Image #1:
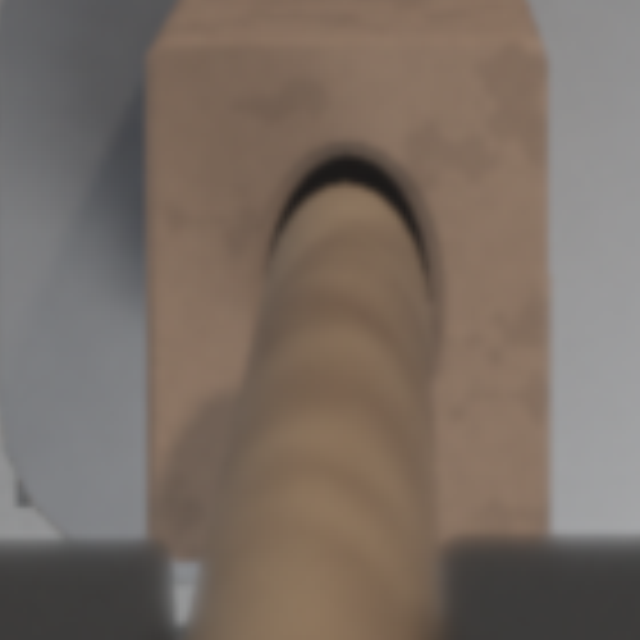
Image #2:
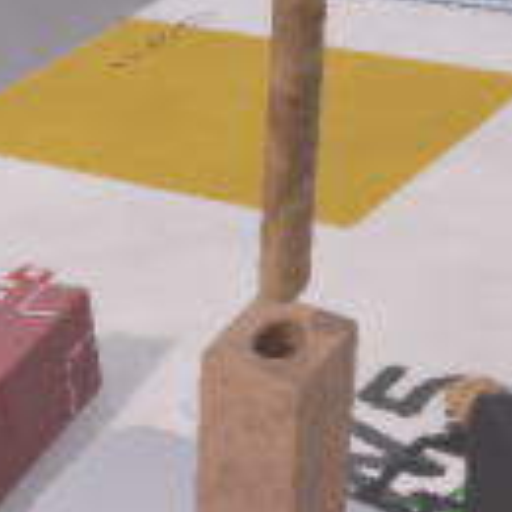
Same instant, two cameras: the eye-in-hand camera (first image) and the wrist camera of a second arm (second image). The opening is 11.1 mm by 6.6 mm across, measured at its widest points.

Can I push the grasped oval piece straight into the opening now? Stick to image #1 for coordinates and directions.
Yes. It's lined up and straight, so push it straight in.
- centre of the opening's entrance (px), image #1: (347,297)
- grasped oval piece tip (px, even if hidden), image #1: (345,329)
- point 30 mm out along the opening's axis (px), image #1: (338,441)
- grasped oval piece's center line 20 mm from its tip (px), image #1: (336,424)
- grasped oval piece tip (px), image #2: (283,289)
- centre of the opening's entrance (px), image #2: (281,336)
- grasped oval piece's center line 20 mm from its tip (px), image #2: (290,165)
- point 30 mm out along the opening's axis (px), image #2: (291,150)
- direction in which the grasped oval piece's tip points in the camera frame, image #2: [-0.01, 0.95, 0.32]
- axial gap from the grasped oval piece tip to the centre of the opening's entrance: 8 mm
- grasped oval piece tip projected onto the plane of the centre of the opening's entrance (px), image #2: (280,336)
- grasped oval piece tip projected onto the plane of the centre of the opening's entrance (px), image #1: (347,297)
